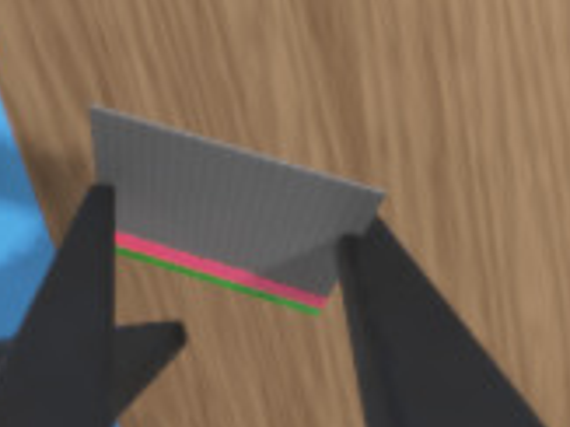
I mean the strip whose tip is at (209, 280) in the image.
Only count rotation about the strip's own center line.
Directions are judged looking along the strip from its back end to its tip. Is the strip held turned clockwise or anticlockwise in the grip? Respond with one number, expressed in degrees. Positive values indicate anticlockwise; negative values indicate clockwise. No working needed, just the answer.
-18.4

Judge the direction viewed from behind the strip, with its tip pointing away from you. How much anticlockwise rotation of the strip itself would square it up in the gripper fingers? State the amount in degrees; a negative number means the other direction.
18.4

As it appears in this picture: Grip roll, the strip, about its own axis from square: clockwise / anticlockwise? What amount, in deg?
18.4 degrees clockwise
